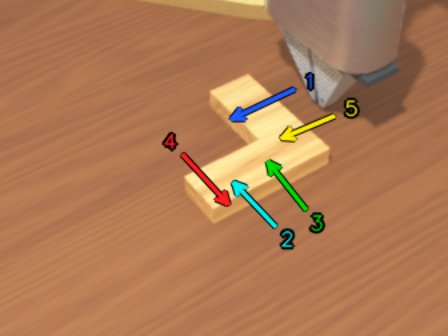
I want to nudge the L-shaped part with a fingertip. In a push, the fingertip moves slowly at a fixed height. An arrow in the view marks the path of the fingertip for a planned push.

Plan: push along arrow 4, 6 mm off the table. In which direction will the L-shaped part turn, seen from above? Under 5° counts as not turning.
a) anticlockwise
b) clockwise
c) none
a
